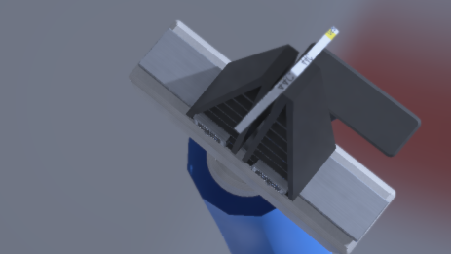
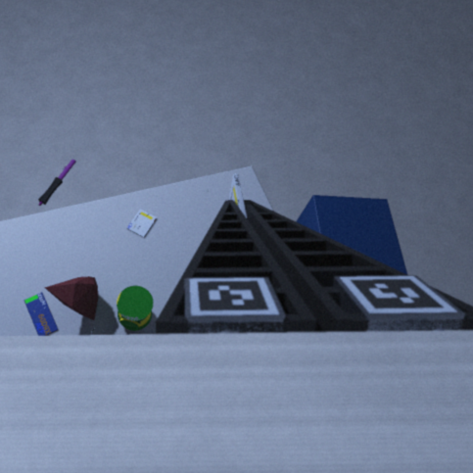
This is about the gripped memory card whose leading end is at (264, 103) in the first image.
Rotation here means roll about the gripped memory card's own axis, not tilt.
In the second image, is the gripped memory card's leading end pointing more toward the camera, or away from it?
away
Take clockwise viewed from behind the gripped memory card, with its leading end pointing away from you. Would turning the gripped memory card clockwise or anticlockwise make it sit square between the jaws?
clockwise
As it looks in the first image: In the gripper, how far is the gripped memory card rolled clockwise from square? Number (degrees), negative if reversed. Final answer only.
6.0
